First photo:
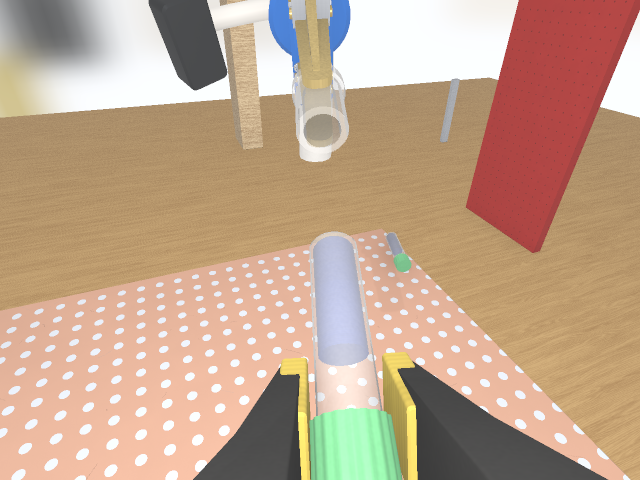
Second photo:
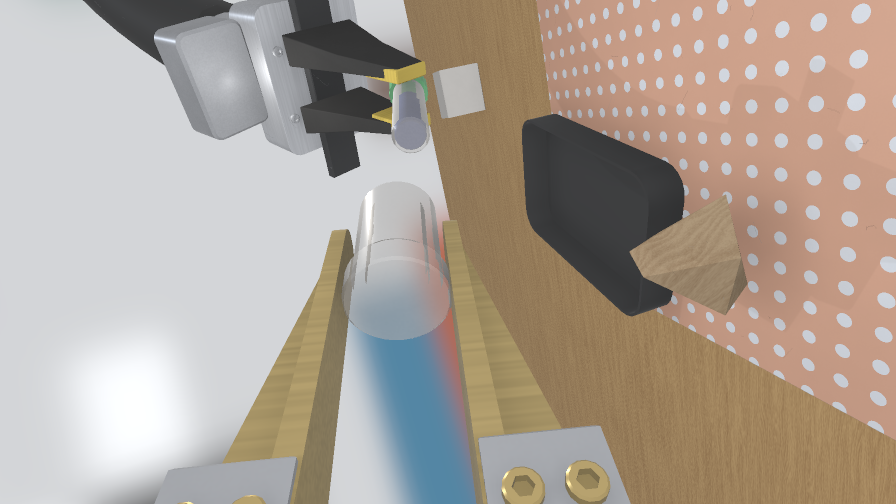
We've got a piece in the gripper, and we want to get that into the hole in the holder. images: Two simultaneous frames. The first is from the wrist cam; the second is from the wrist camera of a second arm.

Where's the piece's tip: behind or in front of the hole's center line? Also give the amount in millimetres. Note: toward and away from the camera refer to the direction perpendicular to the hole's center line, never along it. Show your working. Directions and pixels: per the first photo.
The first photo: tip at (332, 246), hole at (322, 131)
The second photo: tip at (410, 136), hole at (397, 215)
Let g be the gap along the axis, d the offset away from the first photo's camera, and s the offset to the right in the first photo
s ≈ -0.4 mm
In the first photo it looks 34.0 mm out along the axis: 0.53 g + 0.85 d = 34.0
In the second photo it looks 4.7 mm across the axis (right is positive): 1.0 d + 0.06 s = 4.7
Solving: g = 56.6 mm, d = 4.7 mm
=> 4.7 mm behind
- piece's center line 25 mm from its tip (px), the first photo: (339, 317)
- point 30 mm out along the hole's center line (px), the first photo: (327, 178)
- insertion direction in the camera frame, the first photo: [-0.05, -0.74, 0.67]
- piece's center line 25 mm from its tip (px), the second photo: (409, 113)
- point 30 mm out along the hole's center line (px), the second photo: (398, 169)
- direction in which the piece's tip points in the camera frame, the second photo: [0.08, 0.58, -0.81]
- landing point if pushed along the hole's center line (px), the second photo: (414, 213)
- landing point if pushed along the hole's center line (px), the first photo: (322, 141)
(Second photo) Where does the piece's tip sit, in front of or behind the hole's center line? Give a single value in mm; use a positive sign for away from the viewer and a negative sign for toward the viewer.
-0.5
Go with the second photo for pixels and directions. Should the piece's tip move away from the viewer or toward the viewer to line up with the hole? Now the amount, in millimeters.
0.5 mm away
